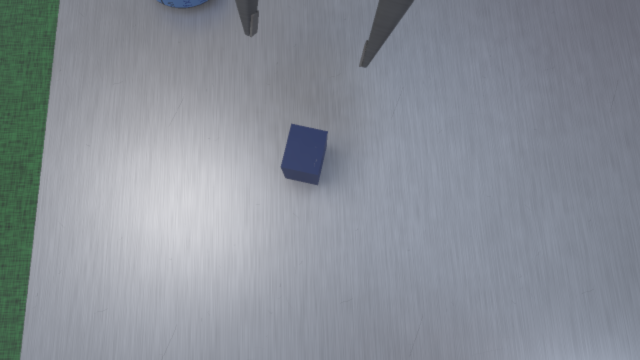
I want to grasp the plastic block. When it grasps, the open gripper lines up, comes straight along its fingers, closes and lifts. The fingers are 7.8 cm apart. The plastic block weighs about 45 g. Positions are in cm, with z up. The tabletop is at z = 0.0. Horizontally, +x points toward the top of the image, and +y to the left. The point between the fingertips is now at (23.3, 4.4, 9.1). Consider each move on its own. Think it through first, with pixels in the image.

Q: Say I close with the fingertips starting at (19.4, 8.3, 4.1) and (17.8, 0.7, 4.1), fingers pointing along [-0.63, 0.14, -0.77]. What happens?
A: Open fingertips: (260, 124) and (353, 143)
Their height above the table: 4.1 cm
Way in: clear.
The fingers overlap it by 0.6 cm from their tips.
Width at the pads: 3.0 cm
Once gripped, the pads press on it head-on.
Weight: about 45 g
Center of mass: (305, 156)
The pads can hold that.
Answer: It's held firmly, and lifts cleanly.

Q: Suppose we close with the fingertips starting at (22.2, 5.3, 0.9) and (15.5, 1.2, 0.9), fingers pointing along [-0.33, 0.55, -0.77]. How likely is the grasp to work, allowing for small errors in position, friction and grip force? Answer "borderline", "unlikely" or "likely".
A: Open fingertips: (299, 108) and (344, 179)
Their height above the table: 0.9 cm
Way in: clear.
The fingers overlap it by 1.2 cm from their tips.
They meet a corner or a slope.
That's too steep for friction to hold.
Answer: unlikely

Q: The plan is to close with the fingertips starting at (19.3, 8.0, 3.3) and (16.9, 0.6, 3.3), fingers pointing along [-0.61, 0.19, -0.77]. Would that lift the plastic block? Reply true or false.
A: Open fingertips: (264, 129) and (353, 156)
Their height above the table: 3.3 cm
Way in: clear.
The fingers overlap it by 1.6 cm from their tips.
Width at the pads: 3.0 cm
Once gripped, the pads press on it head-on.
Weight: about 45 g
Center of mass: (305, 156)
The pads can hold that.
Answer: true

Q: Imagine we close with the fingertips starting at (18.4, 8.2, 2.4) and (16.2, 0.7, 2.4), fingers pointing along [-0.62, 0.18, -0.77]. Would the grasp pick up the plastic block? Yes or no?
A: Open fingertips: (264, 142) and (352, 168)
Their height above the table: 2.4 cm
Way in: clear.
The fingers overlap it by 2.8 cm from their tips.
Width at the pads: 3.0 cm
Once gripped, the pads press on it head-on.
Weight: about 45 g
Center of mass: (305, 156)
The pads can hold that.
Answer: Yes

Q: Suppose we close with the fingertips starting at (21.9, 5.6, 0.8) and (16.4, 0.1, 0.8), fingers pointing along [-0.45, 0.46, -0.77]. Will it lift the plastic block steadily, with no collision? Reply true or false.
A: Open fingertips: (295, 110) and (356, 169)
Their height above the table: 0.8 cm
Way in: clear.
The fingers overlap it by 0.3 cm from their tips.
They only catch its edge, so the first finger pushes it aside.
Answer: false
